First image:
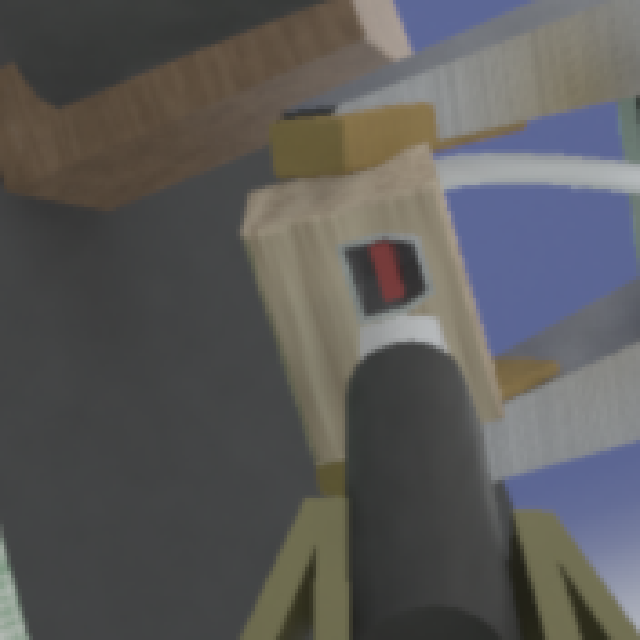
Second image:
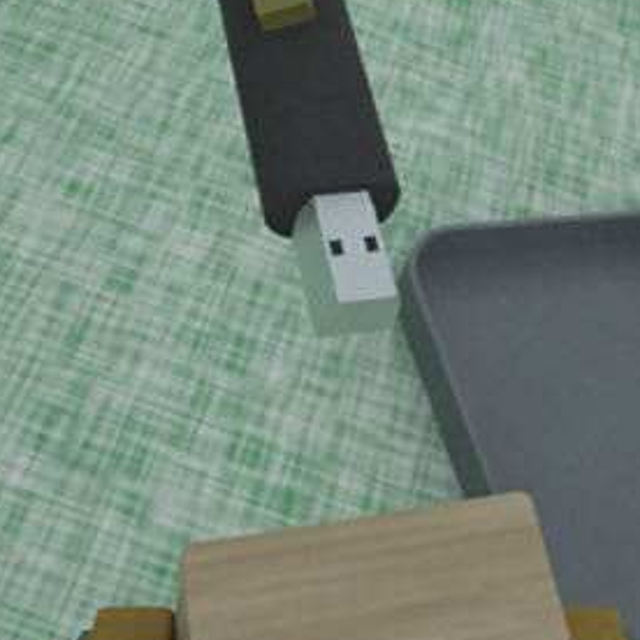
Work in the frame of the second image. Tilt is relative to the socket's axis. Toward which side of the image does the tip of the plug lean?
Right
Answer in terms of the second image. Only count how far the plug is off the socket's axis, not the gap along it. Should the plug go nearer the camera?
No
